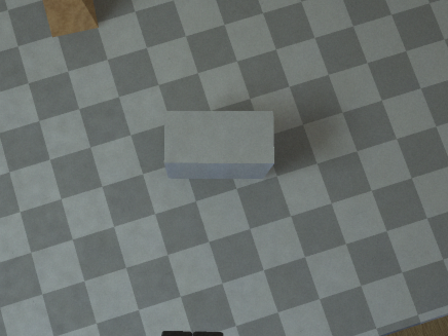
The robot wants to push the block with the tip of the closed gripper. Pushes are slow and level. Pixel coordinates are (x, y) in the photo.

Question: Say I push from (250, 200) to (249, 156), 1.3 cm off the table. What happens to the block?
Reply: It slides, and turns counterclockwise by about 20° (seen from above).
